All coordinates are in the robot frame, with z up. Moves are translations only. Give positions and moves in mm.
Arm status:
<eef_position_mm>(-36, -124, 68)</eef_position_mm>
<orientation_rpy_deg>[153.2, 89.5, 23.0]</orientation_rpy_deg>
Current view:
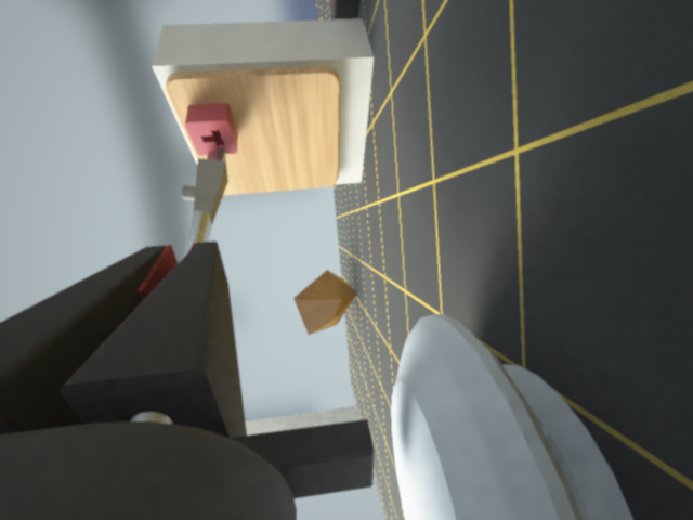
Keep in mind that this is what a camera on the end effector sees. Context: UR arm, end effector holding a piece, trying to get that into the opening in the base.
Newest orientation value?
[153.2, 89.5, 23.0]
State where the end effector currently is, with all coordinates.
(-36, -124, 68)
